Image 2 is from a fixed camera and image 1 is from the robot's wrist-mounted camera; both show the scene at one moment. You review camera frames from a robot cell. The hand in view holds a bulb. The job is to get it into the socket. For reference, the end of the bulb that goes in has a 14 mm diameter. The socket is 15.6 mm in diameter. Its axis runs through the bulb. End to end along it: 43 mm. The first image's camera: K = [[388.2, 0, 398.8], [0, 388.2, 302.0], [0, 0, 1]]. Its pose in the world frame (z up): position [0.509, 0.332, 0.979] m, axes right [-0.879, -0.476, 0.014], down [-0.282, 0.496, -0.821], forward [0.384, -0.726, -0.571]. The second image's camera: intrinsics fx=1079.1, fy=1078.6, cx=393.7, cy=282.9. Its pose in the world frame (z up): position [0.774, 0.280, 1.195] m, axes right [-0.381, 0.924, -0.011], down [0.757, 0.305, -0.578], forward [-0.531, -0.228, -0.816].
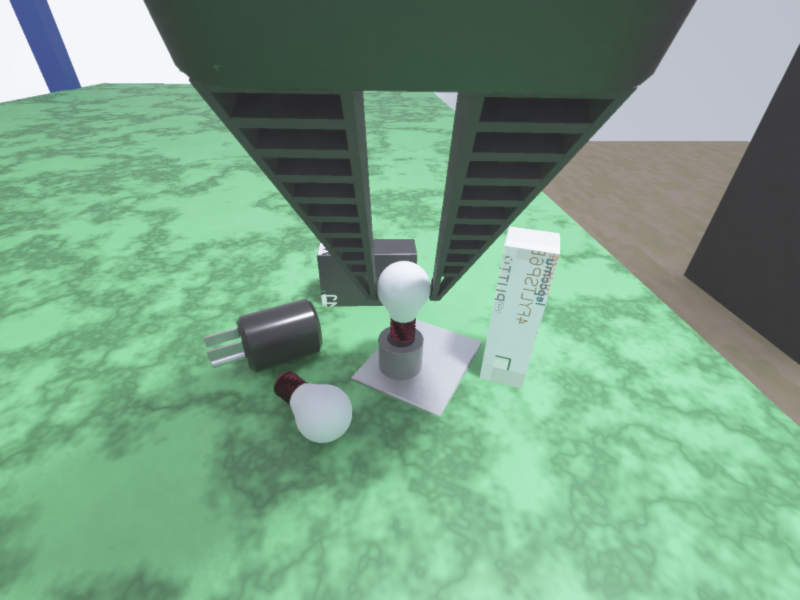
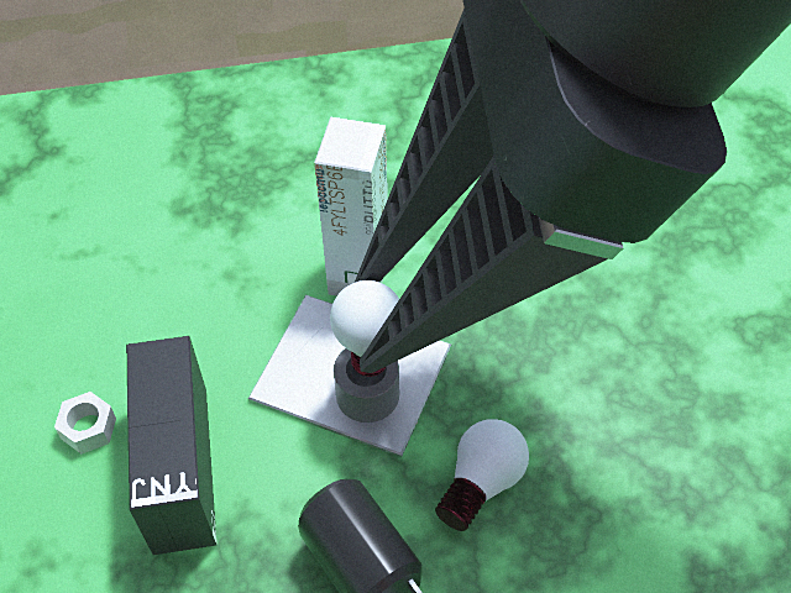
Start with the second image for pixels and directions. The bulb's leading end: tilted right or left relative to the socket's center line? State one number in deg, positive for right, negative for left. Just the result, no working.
0.0
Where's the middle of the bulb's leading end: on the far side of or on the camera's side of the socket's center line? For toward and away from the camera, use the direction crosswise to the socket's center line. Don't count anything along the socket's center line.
far side
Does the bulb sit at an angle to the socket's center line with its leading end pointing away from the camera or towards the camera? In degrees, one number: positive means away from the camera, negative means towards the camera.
0.0
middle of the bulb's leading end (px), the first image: (402, 335)
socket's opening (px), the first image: (401, 338)
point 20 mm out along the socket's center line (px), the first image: (401, 308)
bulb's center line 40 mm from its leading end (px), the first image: (404, 271)
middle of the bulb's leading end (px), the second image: (369, 361)
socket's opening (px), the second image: (366, 368)
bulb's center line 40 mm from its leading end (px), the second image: (366, 302)
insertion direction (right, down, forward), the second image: [0.01, 0.58, 0.82]
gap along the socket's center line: 3.5 mm
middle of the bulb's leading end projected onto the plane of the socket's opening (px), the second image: (370, 366)
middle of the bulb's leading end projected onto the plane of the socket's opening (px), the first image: (402, 340)
